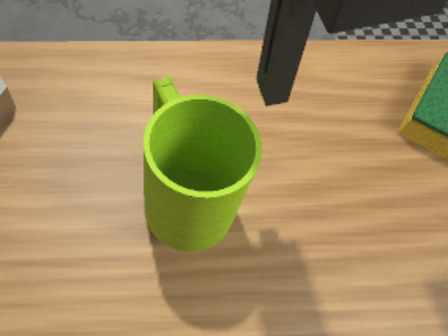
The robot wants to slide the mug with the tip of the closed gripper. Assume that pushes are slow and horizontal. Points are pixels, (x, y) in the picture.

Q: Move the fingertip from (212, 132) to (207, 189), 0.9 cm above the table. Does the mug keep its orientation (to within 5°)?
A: No.
